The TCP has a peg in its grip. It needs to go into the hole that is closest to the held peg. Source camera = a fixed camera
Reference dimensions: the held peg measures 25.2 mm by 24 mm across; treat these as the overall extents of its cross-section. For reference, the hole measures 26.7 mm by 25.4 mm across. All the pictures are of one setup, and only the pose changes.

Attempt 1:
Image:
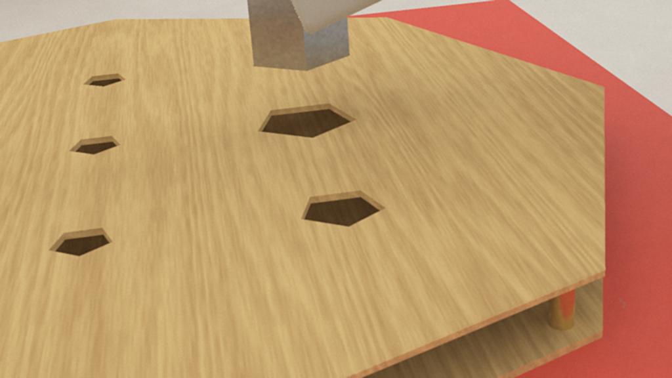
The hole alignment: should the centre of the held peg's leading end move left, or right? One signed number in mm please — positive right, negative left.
0.0
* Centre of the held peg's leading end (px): (300, 56)
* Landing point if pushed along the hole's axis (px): (305, 120)

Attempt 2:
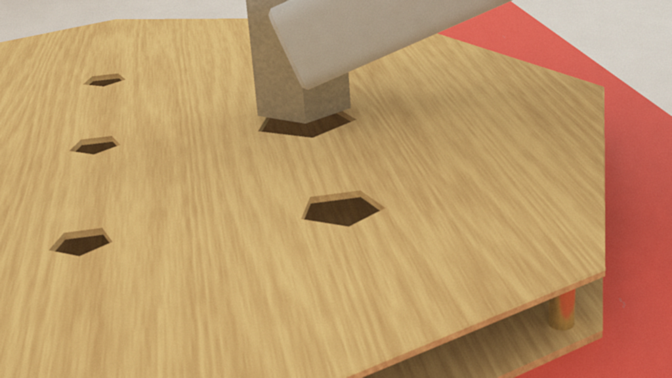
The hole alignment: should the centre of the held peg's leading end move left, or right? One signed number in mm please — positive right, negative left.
+0.1
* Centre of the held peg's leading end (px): (303, 106)
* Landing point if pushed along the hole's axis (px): (304, 114)

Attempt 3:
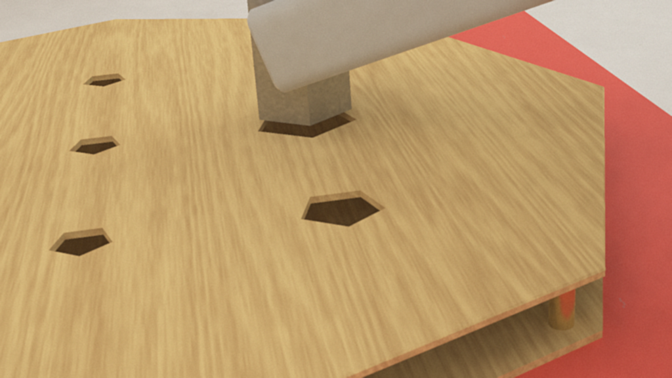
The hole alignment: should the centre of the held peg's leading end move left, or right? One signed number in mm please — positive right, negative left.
+0.2
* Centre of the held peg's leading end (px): (303, 109)
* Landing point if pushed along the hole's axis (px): (304, 115)

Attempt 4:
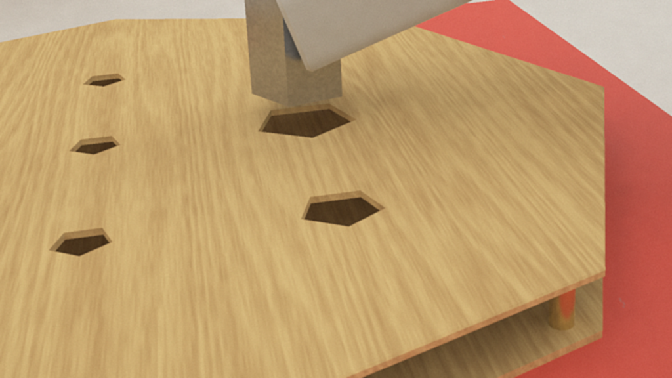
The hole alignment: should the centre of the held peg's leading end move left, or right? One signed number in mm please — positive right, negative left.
+0.7
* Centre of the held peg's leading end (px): (300, 90)
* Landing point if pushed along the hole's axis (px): (302, 112)

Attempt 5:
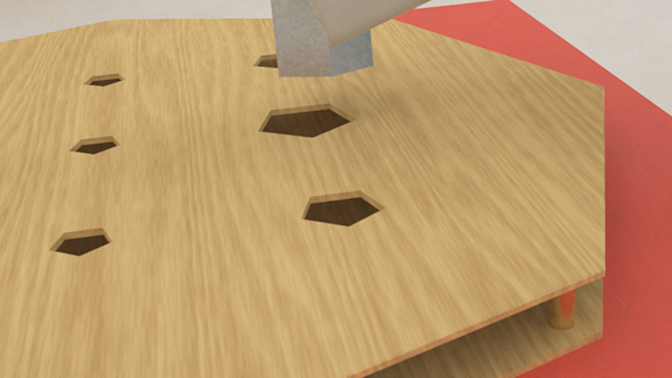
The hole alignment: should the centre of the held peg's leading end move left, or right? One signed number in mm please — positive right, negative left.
-6.2
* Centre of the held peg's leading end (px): (324, 69)
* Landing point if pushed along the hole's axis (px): (327, 116)

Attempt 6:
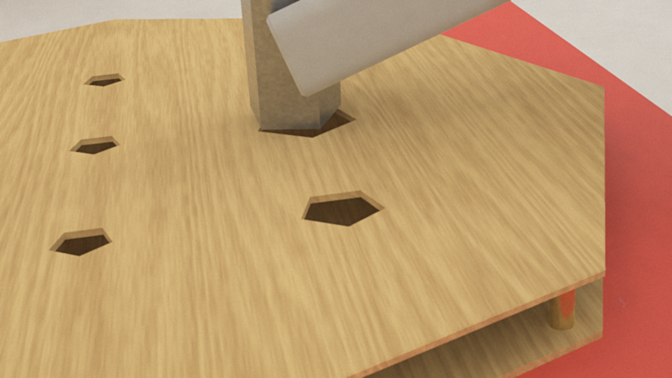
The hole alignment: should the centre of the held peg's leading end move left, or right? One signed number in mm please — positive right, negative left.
+2.8
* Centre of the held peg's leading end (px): (294, 111)
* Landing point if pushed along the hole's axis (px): (294, 117)

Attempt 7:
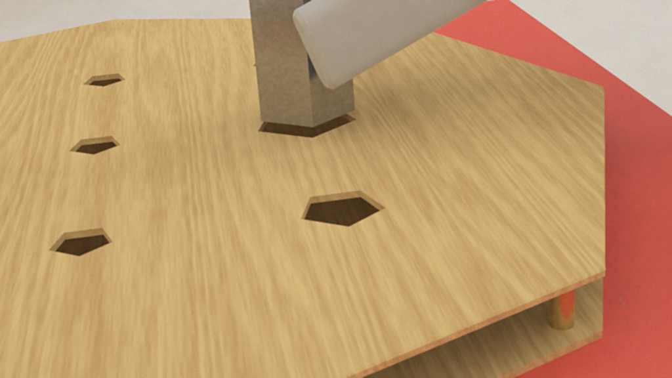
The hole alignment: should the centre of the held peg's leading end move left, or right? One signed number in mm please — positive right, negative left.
-0.5
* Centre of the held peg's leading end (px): (306, 110)
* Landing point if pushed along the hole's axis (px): (307, 119)

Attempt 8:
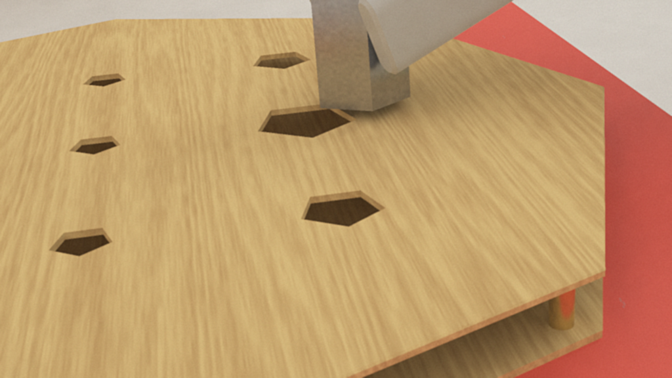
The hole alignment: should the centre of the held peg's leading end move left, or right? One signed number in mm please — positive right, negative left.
-16.0
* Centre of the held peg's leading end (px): (362, 98)
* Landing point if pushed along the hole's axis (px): (363, 107)
